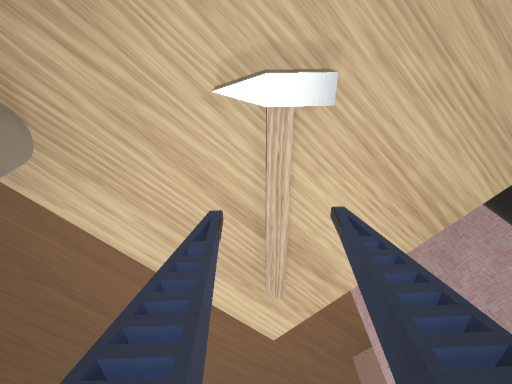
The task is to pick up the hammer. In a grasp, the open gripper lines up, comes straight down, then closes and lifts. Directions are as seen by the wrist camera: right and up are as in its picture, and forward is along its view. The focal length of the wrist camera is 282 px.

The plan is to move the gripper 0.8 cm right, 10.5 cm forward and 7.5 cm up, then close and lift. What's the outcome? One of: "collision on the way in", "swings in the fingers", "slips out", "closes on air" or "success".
success
